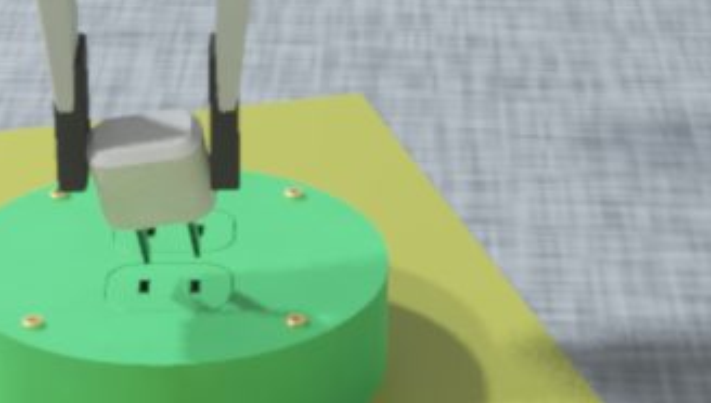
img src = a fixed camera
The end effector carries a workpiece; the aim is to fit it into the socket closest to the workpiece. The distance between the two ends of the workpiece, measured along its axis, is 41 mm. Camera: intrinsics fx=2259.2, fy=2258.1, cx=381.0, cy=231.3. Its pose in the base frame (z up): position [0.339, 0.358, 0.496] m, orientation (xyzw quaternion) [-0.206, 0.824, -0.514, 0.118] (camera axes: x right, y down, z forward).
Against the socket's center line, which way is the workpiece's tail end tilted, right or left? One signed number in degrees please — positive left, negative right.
9
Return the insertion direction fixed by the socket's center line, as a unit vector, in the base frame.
[0.00, 0.00, -1.00]
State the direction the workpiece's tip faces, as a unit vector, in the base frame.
[0.03, -0.34, -0.94]
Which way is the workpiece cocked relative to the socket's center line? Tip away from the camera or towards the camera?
Away
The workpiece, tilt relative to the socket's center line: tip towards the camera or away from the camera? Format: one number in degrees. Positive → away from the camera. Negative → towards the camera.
18
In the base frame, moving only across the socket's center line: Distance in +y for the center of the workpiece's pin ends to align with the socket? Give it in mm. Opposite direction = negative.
1
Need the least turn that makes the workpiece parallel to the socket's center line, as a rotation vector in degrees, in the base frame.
[20, 2, 0]
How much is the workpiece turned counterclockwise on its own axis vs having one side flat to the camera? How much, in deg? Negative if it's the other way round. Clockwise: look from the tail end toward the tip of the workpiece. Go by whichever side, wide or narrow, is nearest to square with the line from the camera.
-10
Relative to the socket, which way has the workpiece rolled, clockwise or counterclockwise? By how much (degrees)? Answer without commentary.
1 degree counterclockwise
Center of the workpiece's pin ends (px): x=172, y=253
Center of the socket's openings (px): x=169, y=286
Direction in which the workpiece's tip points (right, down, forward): [0.11, 0.70, 0.70]
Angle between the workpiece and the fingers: 20 degrees
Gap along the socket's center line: 9 mm
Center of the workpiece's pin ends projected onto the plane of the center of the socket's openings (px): x=173, y=285
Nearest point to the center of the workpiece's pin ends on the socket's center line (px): x=168, y=255
